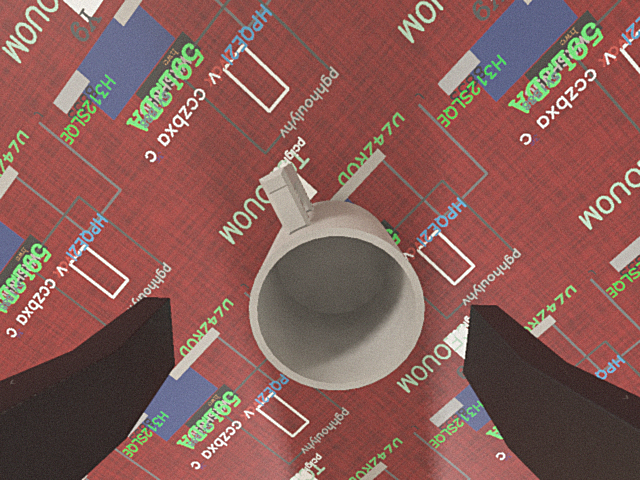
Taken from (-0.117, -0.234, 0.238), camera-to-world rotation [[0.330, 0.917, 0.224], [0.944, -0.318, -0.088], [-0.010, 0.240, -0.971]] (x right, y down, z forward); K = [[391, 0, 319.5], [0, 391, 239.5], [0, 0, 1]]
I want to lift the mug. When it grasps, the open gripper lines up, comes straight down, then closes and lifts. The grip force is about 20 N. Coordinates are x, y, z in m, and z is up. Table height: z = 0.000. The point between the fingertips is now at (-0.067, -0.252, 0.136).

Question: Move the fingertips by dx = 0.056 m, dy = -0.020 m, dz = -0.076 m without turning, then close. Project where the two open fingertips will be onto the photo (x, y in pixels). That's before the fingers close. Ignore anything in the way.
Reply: (238, 369) and (402, 373)

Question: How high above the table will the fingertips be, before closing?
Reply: 0.060 m

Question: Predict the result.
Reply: It slips out as the fingers close.
